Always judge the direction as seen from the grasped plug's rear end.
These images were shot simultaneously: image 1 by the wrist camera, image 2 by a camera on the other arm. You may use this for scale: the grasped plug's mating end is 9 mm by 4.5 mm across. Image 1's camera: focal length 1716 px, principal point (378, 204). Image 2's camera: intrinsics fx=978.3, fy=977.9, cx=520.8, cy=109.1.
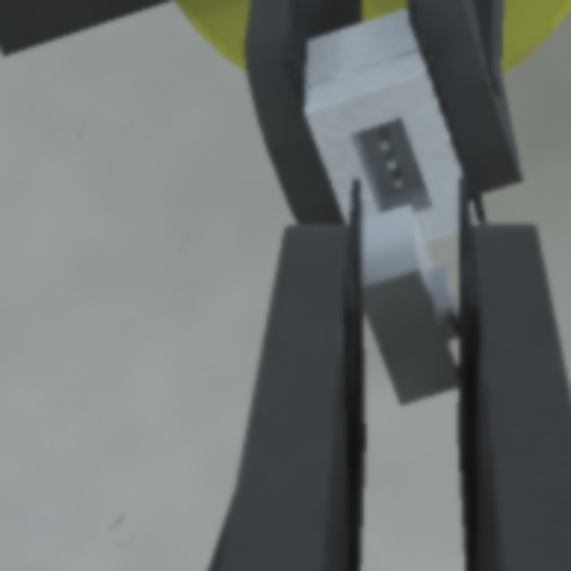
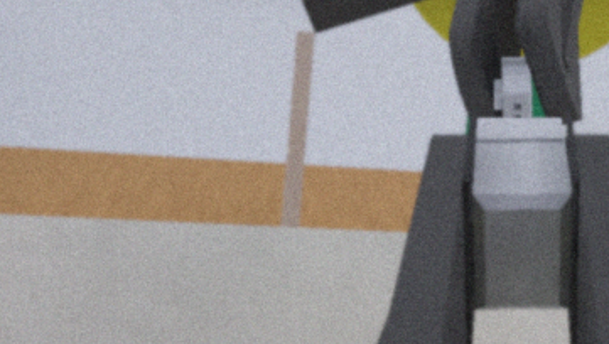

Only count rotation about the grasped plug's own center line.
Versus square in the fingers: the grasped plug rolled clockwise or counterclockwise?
Counterclockwise
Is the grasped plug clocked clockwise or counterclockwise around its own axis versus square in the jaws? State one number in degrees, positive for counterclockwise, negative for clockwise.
+18
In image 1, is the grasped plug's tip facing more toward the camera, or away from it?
Away
